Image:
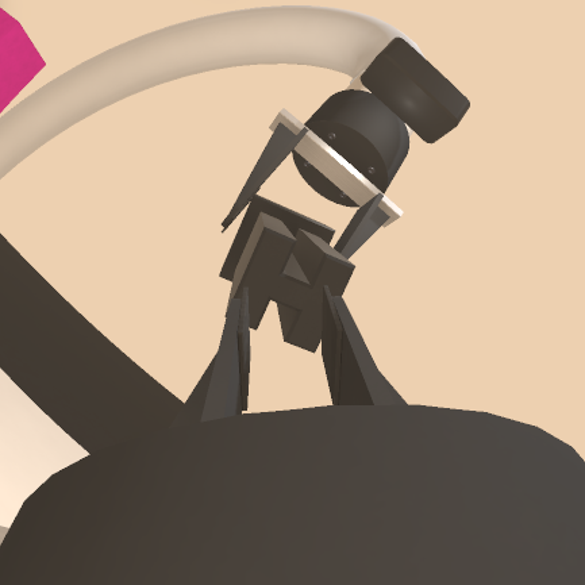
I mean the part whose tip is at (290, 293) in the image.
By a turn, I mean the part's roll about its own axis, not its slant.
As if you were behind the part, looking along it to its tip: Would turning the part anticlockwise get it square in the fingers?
yes
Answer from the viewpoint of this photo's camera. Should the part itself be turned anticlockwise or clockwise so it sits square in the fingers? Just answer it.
clockwise
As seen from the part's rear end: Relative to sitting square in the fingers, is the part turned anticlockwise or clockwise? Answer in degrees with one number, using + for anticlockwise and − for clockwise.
-17
